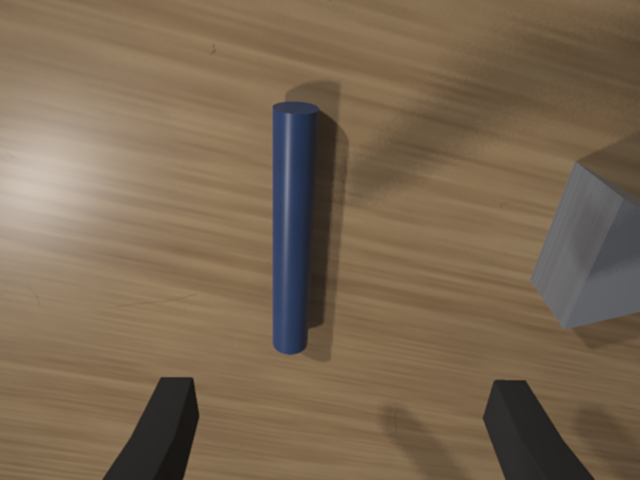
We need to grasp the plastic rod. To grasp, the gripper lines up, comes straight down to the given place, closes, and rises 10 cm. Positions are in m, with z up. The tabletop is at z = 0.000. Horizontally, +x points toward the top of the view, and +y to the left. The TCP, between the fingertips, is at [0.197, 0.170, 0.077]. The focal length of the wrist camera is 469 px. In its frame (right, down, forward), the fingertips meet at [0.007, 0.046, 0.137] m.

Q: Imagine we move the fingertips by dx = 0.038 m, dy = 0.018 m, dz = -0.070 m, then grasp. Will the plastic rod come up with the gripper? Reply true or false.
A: true

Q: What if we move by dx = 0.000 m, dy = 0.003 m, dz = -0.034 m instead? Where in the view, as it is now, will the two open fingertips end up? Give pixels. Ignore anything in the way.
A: [209, 320] and [448, 322]

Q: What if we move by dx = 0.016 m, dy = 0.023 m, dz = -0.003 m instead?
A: [107, 351] and [412, 354]
